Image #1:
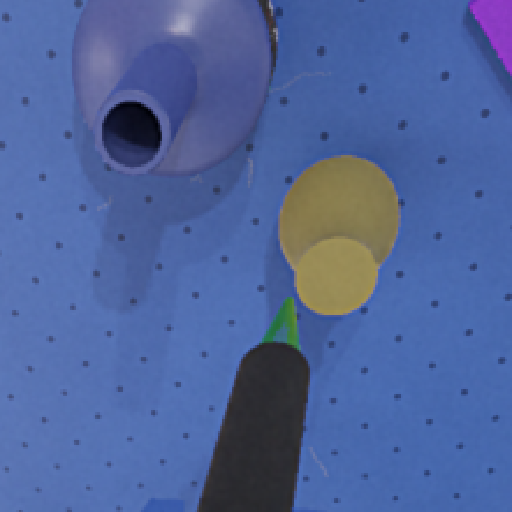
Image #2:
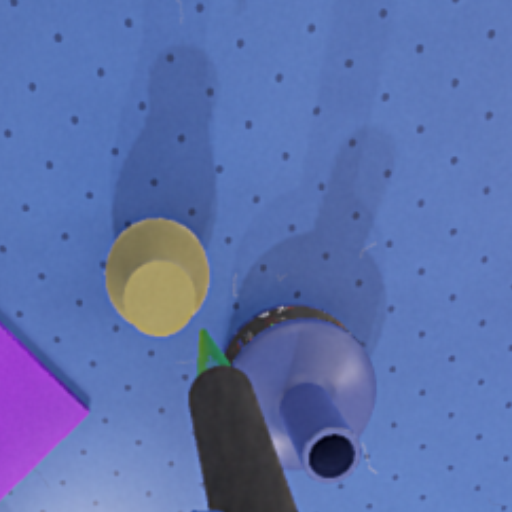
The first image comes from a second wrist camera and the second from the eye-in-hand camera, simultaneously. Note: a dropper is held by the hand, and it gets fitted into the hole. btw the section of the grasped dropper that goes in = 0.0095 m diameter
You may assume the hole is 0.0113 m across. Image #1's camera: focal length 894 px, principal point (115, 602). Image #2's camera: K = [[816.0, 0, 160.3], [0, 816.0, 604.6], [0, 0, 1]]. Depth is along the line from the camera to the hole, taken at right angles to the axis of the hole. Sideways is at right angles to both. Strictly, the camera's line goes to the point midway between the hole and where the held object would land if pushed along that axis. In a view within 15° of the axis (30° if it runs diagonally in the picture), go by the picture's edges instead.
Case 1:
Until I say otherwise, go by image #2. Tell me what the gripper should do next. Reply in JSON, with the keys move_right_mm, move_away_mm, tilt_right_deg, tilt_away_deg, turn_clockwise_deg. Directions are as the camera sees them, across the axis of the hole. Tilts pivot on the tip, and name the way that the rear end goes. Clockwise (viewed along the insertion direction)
{"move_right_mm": 14.9, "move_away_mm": 40.7, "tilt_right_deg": 1, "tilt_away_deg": -5, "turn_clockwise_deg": 0}
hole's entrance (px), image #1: (131, 134)
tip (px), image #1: (289, 301)
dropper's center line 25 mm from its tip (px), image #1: (279, 349)
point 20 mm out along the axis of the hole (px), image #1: (109, 171)
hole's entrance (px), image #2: (331, 456)
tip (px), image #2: (203, 332)
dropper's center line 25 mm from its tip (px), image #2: (214, 374)
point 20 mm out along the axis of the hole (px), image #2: (350, 489)
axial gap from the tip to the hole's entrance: 0.2 mm
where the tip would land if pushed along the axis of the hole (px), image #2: (203, 332)
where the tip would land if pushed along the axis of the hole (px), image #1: (289, 300)
